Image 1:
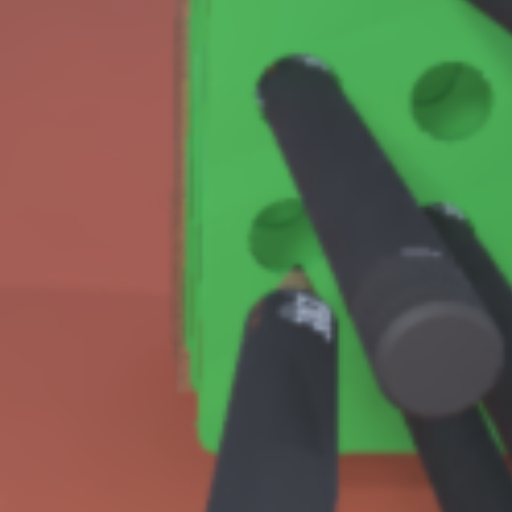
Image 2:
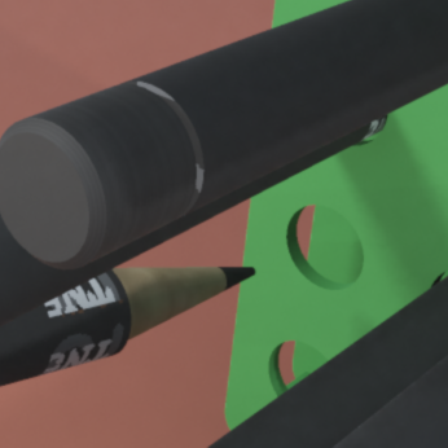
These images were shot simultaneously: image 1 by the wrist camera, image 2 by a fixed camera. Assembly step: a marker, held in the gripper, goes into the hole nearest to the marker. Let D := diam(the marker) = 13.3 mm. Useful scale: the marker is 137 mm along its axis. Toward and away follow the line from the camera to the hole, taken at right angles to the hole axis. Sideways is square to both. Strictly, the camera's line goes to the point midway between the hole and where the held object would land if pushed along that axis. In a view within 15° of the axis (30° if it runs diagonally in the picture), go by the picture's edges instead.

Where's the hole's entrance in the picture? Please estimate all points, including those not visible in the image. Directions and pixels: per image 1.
[290, 237]

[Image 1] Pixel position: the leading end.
[298, 267]

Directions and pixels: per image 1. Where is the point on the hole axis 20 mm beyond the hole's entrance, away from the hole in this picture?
[307, 283]

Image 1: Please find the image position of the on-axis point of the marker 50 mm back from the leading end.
[285, 387]

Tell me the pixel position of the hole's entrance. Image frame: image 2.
[324, 247]

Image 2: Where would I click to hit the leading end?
[252, 271]

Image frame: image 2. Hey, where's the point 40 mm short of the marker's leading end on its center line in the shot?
[44, 322]

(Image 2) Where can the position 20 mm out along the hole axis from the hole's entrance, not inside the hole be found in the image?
[252, 290]

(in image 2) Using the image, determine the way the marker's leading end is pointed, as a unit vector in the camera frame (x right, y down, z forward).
[0.81, -0.08, 0.59]

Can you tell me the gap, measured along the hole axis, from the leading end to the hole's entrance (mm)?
19 mm

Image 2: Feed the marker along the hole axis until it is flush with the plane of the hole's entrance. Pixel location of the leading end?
[318, 232]

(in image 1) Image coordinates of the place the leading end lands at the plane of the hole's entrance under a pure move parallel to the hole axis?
[283, 226]

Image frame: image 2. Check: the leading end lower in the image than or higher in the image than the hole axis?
Higher

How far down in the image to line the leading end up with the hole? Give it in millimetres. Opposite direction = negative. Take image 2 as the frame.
2

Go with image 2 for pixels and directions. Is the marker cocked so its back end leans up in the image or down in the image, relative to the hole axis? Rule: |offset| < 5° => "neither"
Up

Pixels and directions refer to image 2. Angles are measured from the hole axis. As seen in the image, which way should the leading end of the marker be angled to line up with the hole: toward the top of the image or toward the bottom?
top

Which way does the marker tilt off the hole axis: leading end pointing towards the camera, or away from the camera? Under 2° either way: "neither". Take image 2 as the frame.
Towards

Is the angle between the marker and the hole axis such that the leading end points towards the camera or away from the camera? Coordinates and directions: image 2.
Towards
